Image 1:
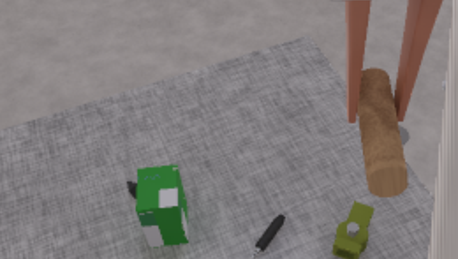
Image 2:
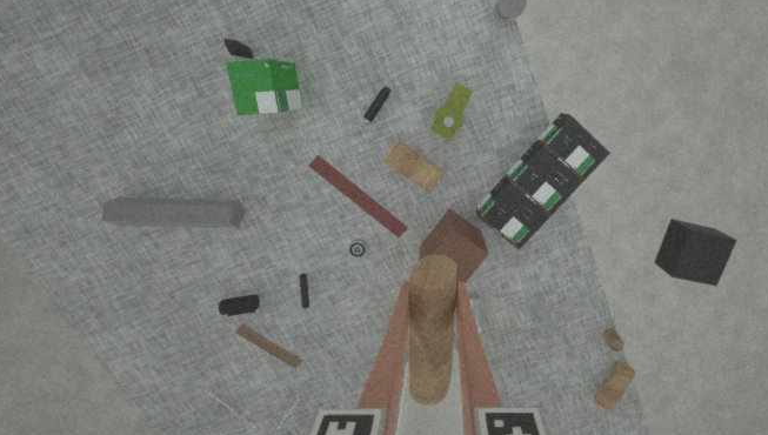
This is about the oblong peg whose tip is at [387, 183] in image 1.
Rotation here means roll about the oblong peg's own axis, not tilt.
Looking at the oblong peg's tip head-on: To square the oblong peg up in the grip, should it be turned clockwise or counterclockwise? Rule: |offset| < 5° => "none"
Clockwise
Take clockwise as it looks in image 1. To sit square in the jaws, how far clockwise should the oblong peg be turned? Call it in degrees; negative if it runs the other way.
+11
